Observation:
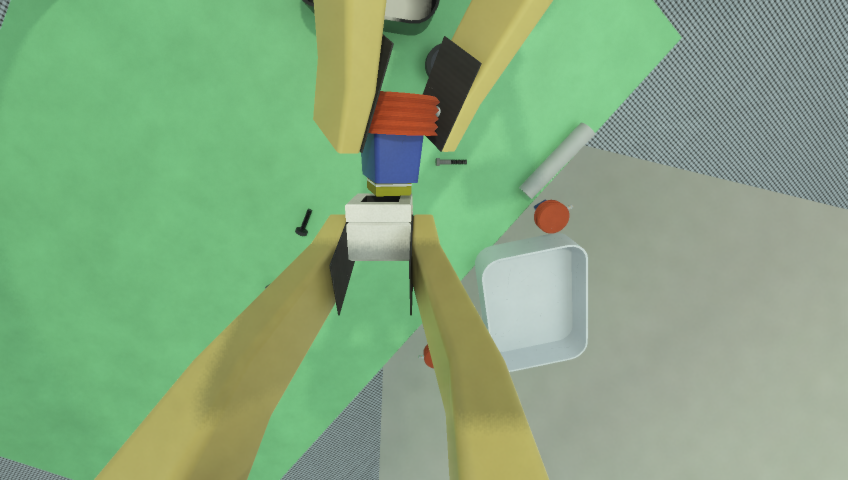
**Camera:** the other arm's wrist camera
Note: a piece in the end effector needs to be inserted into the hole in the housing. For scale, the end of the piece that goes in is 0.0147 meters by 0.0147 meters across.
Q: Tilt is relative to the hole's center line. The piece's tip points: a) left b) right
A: a
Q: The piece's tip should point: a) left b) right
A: b
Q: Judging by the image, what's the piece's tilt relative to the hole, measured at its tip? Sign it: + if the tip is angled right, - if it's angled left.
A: -3°
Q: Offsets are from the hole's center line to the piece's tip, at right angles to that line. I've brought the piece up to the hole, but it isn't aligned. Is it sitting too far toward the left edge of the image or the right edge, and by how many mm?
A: The right edge, 3.0 mm
